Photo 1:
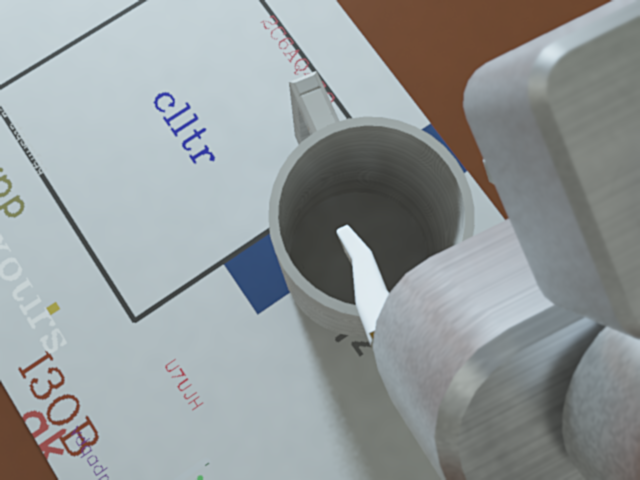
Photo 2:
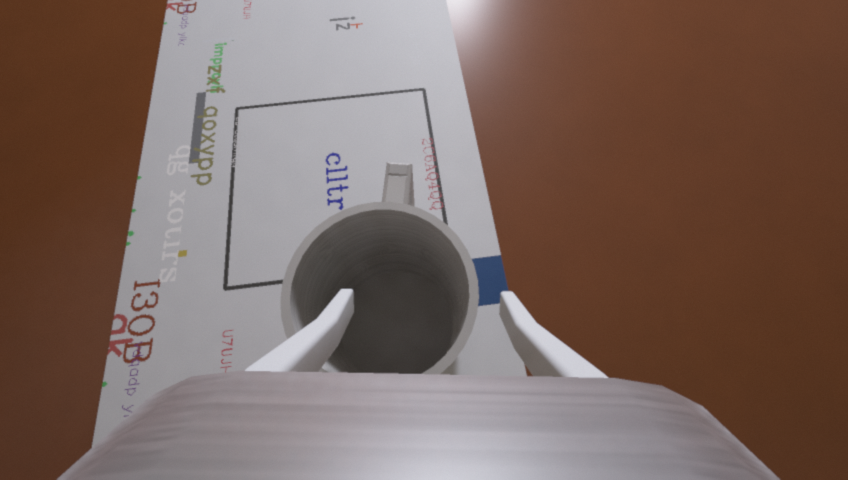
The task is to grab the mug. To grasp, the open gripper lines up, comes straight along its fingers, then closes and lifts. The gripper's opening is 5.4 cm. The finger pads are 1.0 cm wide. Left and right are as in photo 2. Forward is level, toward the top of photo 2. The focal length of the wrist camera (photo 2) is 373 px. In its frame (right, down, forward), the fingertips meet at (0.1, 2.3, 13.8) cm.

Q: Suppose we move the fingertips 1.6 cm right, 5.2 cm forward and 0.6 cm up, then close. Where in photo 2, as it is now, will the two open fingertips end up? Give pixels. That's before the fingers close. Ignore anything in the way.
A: (398, 170) and (532, 172)

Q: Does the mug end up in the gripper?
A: No
